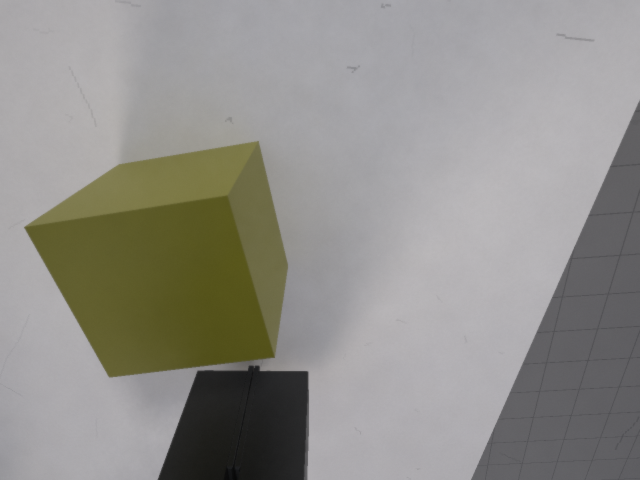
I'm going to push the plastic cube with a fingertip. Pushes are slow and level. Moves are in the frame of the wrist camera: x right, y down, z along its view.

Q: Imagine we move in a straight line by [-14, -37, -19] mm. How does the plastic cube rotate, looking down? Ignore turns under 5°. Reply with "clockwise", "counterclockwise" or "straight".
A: clockwise
